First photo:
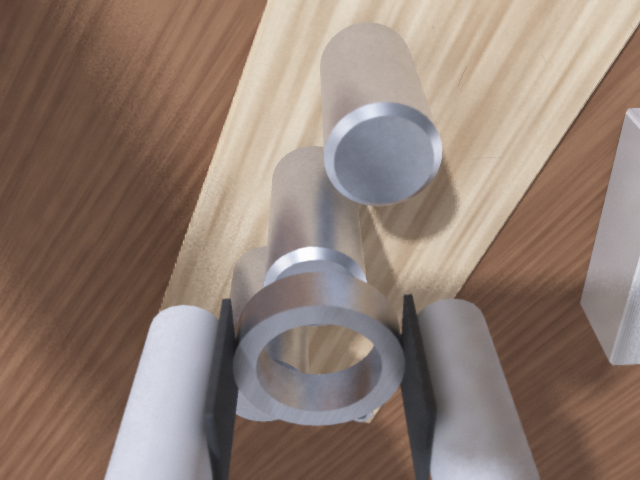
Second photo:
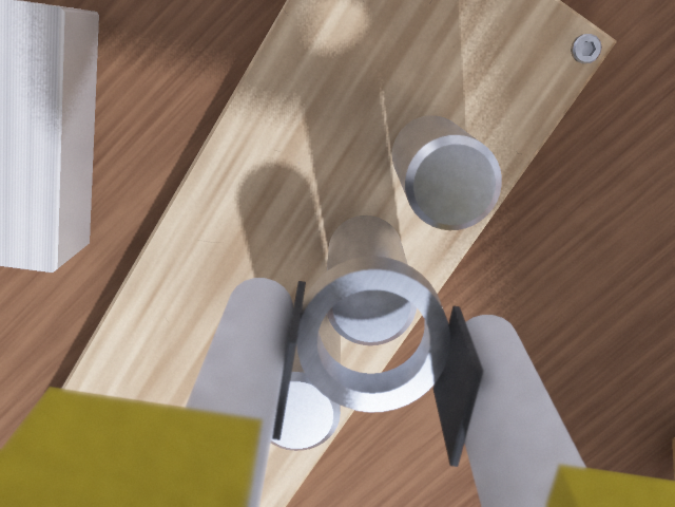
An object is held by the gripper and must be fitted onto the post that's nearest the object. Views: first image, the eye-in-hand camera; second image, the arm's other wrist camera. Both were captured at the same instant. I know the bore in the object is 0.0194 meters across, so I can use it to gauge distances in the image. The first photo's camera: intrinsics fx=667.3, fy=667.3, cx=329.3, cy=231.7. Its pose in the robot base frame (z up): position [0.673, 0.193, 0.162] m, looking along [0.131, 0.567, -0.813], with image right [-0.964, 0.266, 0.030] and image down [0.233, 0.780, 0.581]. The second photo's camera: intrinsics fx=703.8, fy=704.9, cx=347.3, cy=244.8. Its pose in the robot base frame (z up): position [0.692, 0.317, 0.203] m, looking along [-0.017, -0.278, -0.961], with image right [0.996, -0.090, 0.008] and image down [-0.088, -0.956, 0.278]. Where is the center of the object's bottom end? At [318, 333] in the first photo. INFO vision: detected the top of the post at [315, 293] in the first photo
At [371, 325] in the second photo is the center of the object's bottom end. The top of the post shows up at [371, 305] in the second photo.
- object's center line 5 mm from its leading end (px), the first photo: [318, 355]
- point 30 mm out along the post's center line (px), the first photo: [318, 435]
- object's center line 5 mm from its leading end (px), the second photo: [373, 335]
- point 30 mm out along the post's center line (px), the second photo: [379, 375]
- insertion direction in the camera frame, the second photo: [-0.01, -0.28, 0.96]
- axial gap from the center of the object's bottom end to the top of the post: 10 mm
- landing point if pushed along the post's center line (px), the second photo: [369, 305]
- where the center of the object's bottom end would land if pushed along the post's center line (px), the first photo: [317, 293]
